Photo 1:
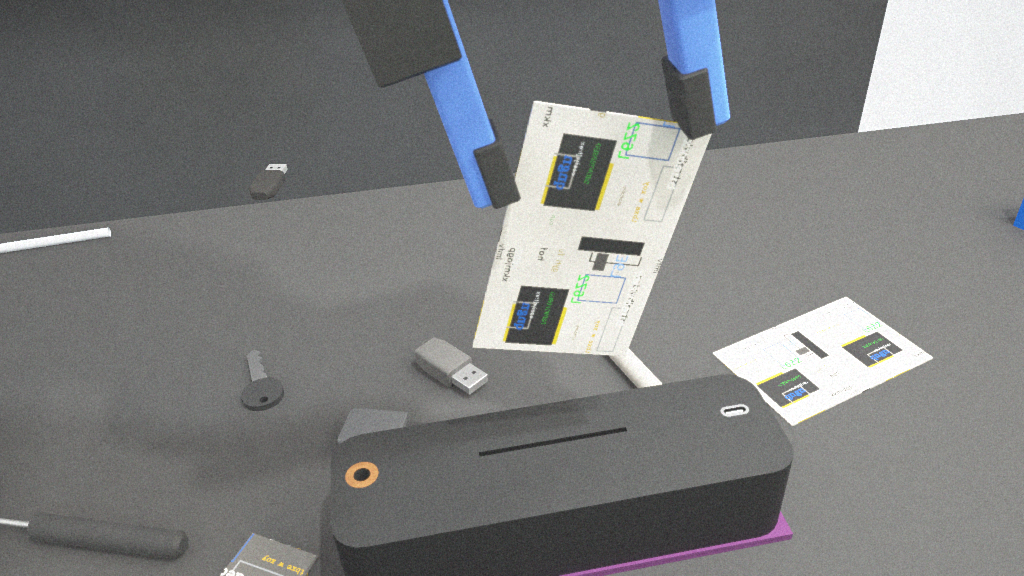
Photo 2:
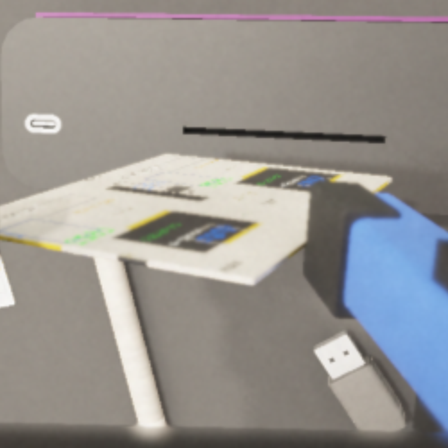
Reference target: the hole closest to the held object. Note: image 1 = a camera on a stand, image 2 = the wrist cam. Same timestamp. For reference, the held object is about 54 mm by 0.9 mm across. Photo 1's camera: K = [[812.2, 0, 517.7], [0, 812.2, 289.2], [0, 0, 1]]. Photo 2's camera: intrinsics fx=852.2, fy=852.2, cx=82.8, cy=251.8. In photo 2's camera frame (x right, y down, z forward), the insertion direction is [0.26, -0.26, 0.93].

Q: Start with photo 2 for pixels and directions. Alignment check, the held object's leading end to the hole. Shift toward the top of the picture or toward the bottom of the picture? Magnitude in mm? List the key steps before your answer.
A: Leading end at [271, 166], hole at [281, 134]
Gap along the axis ≈ 42.5 mm
Pushed straight in, it lands at [280, 140]
Its miss has a component of 6.0 px toward the bottom of the picture
Scale that way ≈ 3.58 px/mm
Offset = 6.0 / 3.58 = 1.7 mm
So: 1.7 mm up
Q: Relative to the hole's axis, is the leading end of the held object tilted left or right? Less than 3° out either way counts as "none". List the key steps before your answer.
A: Leading end at [271, 166]
50 mm back along its center line: [181, 207]
If it were straight, that would be at [255, 214]
The difference has a component of 74.8 px left
At about 5.54 px/mm, that's 74.8 / 5.54 = 13.5 mm
Its rear end leans asin(13.5 / 50) = 16° that way, so its leading end points right
So: Right
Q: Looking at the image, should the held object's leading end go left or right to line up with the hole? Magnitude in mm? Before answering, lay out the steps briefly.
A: Leading end at [271, 166], hole at [281, 134]
Gap along the axis ≈ 42.5 mm
Pushed straight in, it lands at [280, 140]
Its miss has a component of 0.3 px left
Scale that way ≈ 3.67 px/mm
Offset = 0.3 / 3.67 = 0.1 mm
So: 0.1 mm right
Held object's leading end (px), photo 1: [550, 351]
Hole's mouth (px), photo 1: [553, 441]
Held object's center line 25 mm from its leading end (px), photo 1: [569, 291]
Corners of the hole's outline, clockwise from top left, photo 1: [479, 452], [625, 427], [626, 431], [480, 456]
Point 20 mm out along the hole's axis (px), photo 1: [552, 402]
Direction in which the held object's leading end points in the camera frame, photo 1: [-0.22, 0.81, 0.55]
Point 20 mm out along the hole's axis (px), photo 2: [277, 145]
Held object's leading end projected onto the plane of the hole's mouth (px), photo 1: [552, 438]
